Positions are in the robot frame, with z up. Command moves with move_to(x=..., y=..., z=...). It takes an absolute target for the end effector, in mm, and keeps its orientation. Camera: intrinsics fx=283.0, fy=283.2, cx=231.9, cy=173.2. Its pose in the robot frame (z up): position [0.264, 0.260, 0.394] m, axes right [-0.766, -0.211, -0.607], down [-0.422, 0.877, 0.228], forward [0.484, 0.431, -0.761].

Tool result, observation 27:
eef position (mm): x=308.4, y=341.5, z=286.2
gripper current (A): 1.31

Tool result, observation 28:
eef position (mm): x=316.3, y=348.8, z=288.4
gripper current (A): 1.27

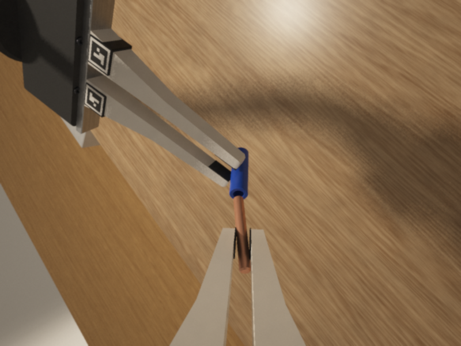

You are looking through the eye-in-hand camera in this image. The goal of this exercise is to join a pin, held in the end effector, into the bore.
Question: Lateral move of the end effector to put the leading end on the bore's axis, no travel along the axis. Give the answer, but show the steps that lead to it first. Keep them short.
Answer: Now at x=316.3, y=348.8, z=288.4
Move by x=-0.1, y=-1.1, z=0.4
x: 316.3 - 0.1 = 316.2
y: 348.8 - 1.1 = 347.7
z: 288.4 + 0.4 = 288.8
Final answer: move_to(x=316.2, y=347.7, z=288.8)
